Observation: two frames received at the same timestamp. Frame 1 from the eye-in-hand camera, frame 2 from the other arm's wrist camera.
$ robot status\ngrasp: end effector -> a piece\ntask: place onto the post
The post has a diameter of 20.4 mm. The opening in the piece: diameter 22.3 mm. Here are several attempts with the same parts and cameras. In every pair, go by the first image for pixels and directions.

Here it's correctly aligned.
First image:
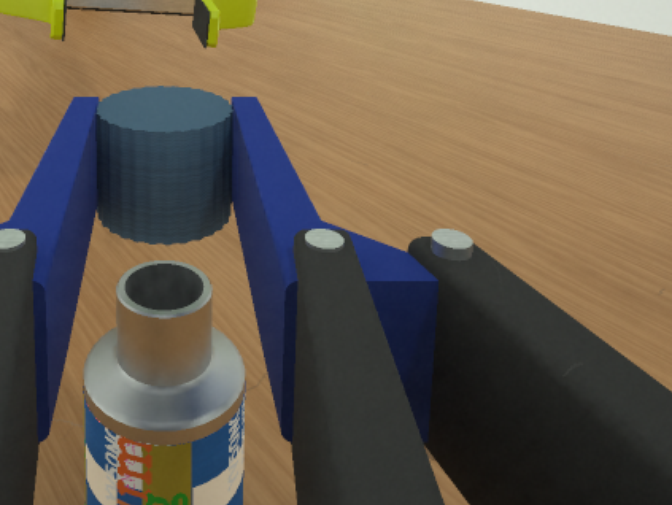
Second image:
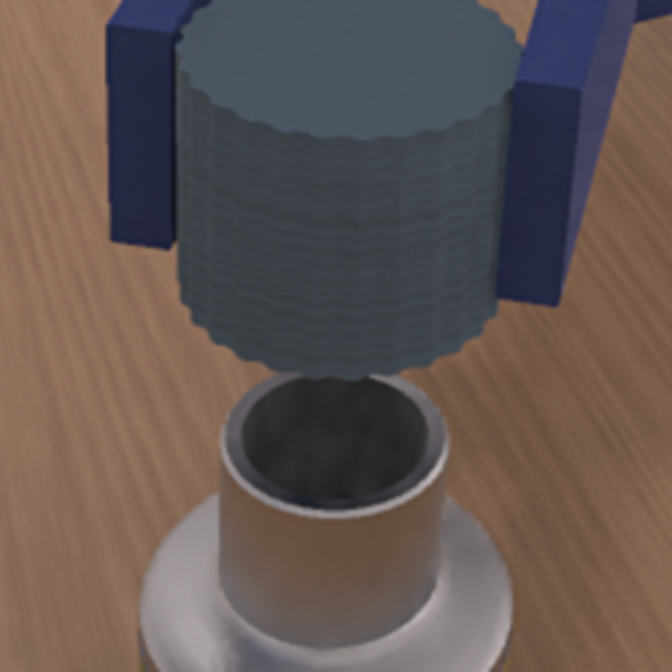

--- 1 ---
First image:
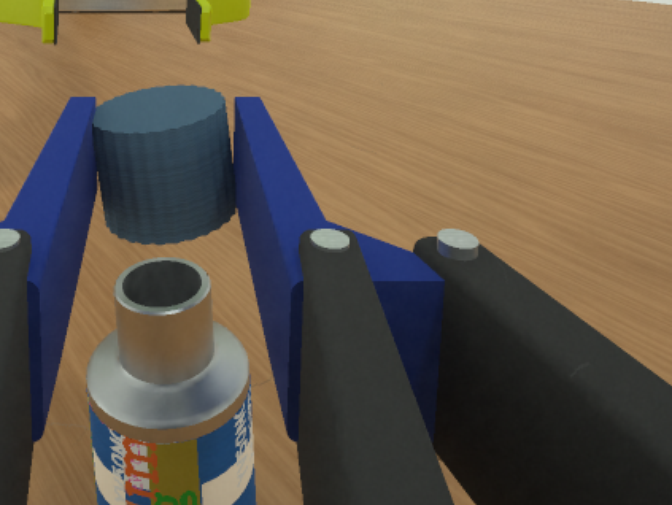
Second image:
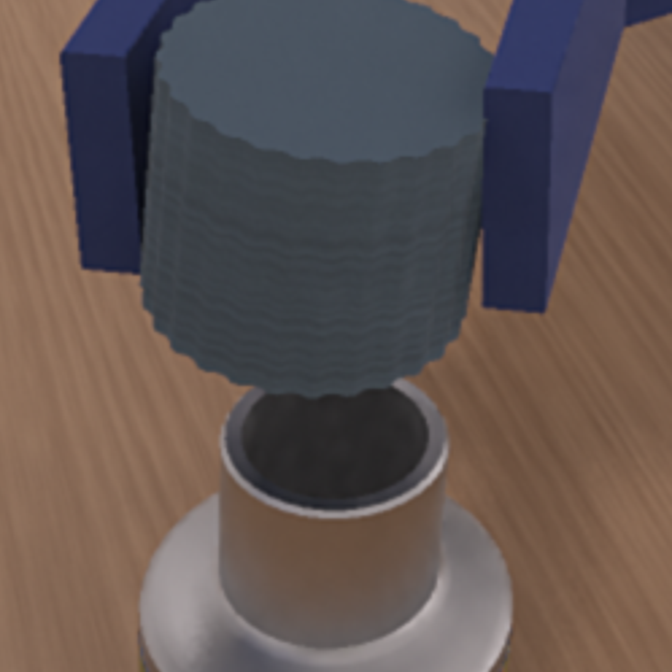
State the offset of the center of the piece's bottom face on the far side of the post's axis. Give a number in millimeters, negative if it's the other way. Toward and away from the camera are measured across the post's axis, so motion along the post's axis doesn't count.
1
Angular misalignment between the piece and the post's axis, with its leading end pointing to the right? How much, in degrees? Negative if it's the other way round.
4
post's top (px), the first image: [161, 282]
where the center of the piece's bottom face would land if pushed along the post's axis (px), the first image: [176, 279]

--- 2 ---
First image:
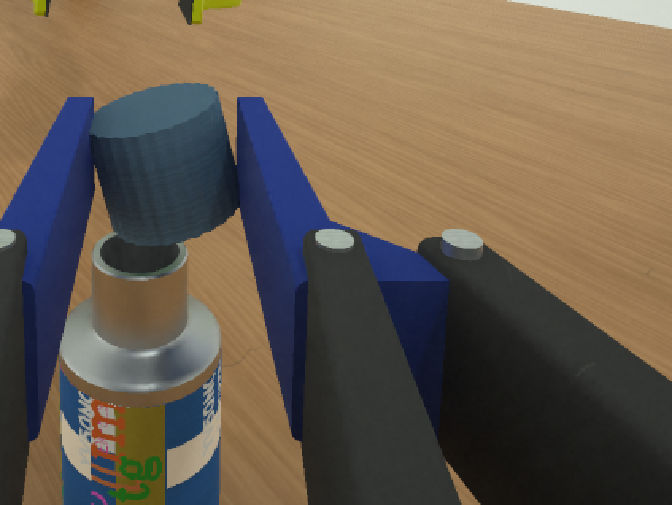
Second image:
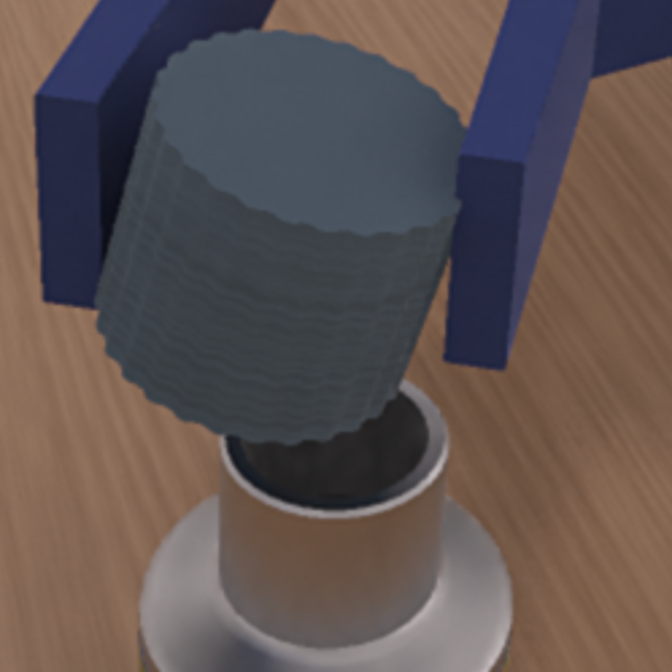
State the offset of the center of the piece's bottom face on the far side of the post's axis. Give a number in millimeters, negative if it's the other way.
-1
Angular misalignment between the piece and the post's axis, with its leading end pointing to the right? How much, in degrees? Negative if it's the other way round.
14
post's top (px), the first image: [139, 250]
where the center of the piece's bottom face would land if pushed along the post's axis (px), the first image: [176, 251]

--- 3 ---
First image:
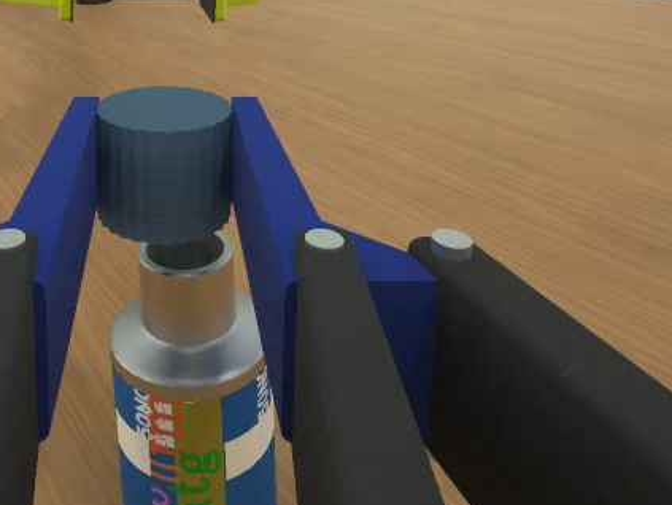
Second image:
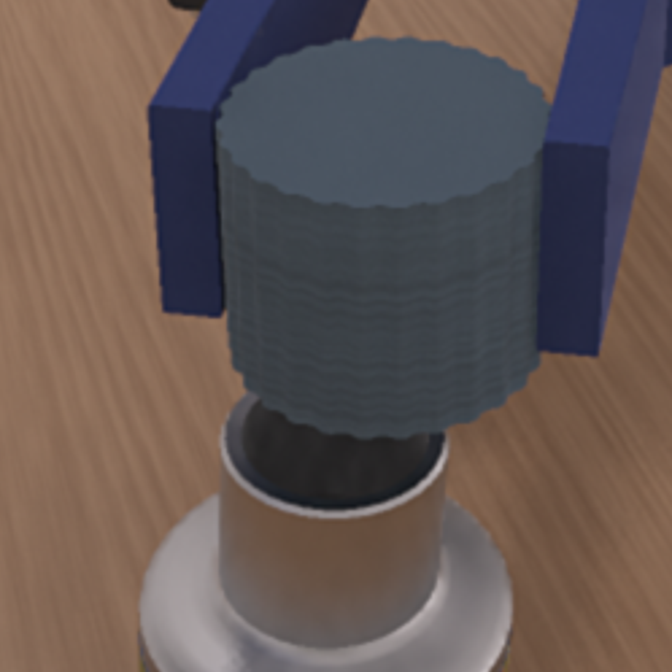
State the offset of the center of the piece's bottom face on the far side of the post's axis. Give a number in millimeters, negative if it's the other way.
-2
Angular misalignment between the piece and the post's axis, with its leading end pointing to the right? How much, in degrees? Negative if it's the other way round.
-3
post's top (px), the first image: [184, 247]
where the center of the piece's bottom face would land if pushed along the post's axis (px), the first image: [166, 254]

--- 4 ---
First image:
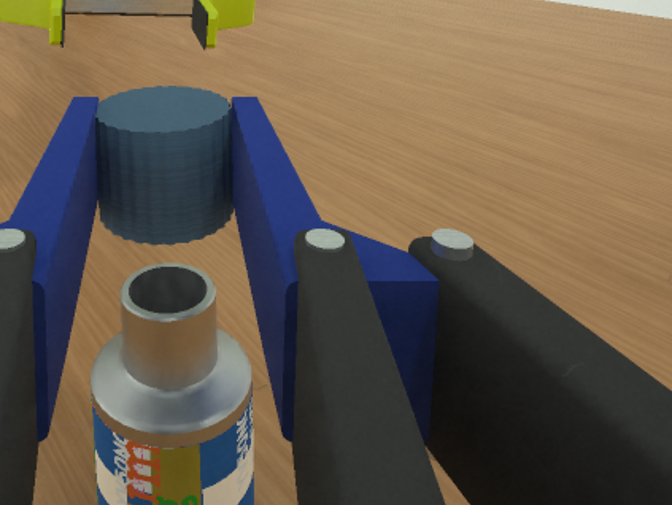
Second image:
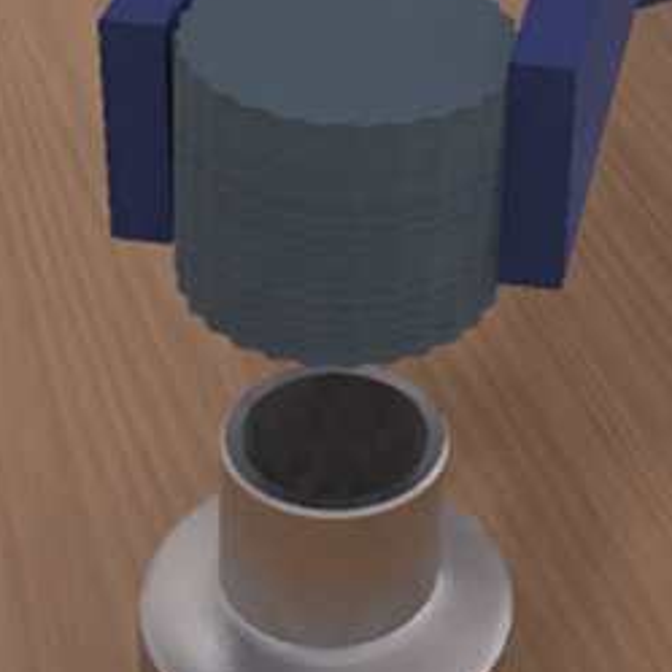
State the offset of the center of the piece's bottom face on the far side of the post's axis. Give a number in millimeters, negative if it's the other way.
0
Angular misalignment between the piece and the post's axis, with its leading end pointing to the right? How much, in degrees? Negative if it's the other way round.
0
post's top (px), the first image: [167, 288]
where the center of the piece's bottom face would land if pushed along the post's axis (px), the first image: [169, 289]
